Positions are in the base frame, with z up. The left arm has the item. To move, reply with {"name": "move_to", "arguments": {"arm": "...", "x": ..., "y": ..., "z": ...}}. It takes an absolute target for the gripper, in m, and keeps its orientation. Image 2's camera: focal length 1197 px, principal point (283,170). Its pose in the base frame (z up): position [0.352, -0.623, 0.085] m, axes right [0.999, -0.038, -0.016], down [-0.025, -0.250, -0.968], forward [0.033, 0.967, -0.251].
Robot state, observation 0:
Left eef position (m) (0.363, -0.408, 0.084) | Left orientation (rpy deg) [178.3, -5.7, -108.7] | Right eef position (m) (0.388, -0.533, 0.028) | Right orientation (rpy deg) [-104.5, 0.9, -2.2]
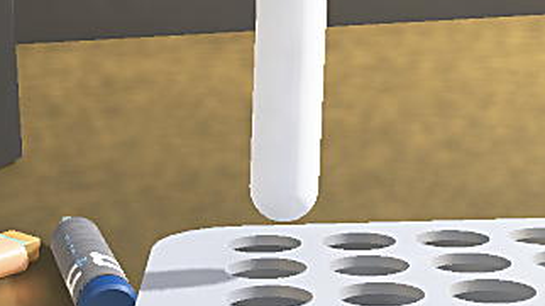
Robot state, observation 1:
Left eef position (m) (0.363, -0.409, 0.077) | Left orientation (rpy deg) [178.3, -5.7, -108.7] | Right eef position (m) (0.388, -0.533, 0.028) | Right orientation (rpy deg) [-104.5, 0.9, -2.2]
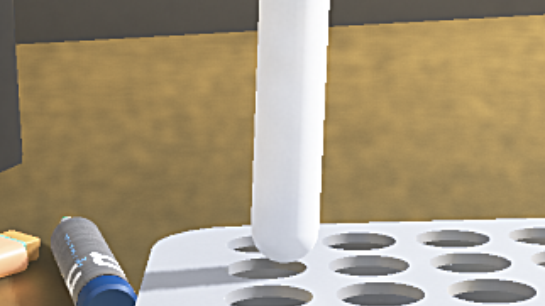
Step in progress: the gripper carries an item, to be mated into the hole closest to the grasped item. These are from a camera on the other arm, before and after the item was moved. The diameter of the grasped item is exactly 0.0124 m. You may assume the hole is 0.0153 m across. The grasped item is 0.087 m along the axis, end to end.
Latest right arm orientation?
[-104.5, 0.9, -2.2]
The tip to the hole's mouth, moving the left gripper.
{"name": "move_to", "arguments": {"arm": "left", "x": 0.360, "y": -0.407, "z": 0.075}}
